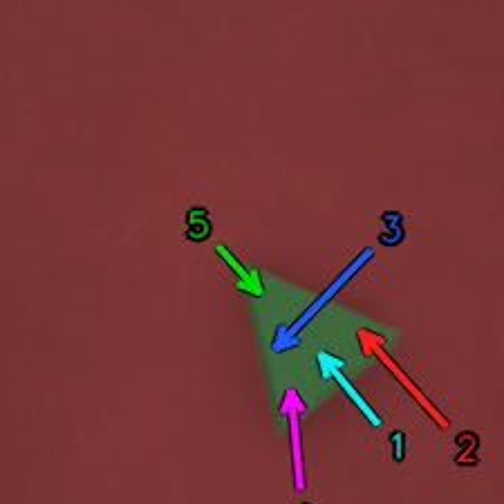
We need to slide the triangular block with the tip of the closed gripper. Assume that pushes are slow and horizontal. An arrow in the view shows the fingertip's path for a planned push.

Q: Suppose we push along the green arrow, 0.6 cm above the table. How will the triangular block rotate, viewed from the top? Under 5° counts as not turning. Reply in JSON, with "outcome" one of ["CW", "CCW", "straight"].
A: {"outcome": "straight"}
